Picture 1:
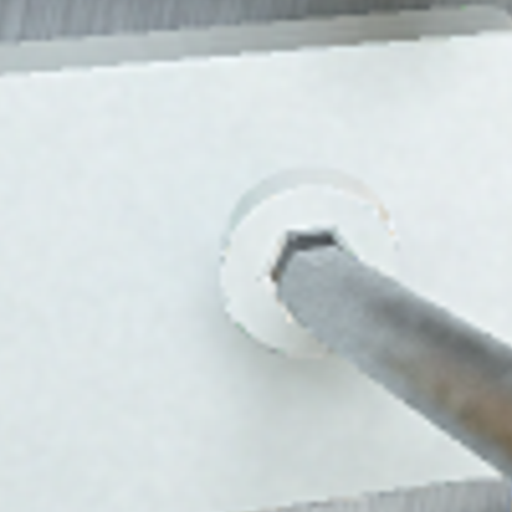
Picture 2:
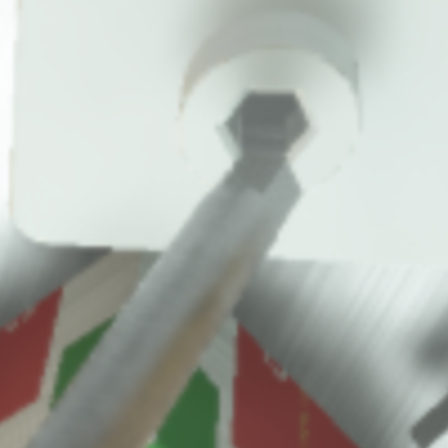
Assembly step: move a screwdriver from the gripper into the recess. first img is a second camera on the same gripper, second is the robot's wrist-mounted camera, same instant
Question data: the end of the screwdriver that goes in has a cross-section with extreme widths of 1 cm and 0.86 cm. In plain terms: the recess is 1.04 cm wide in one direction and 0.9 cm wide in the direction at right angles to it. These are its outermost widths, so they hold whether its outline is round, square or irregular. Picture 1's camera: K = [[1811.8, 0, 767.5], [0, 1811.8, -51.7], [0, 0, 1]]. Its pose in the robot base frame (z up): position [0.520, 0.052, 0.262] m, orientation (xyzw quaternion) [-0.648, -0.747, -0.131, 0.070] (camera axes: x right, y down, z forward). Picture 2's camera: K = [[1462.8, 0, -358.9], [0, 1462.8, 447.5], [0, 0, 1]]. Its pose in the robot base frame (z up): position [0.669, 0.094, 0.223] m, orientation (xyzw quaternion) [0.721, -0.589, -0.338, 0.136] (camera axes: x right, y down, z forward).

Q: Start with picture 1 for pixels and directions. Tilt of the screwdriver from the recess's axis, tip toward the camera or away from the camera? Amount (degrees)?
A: Away, 2°
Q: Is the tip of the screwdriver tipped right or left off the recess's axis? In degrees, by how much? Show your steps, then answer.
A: Tip at [314, 283]
50 mm back along its center line: [474, 386]
If it were straight, that would be at [333, 434]
The difference has a component of 147.0 px right
At about 10.85 px/mm, that's 147.0 / 10.85 = 13.5 mm
Its rear end leans asin(13.5 / 50) = 16° that way, so its tip points left
Answer: Left, 16°
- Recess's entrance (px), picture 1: [311, 272]
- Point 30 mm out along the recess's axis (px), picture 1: [320, 347]
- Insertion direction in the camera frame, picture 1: [-0.27, -0.10, 0.96]
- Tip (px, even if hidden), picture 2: [262, 183]
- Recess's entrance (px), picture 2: [267, 127]
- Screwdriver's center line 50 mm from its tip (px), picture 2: [113, 406]
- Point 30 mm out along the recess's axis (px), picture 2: [263, 240]
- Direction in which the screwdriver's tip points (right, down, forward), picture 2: [0.56, -0.57, 0.60]
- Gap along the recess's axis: 11.8 mm
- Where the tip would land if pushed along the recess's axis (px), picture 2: [264, 141]
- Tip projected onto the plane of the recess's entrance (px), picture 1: [311, 257]
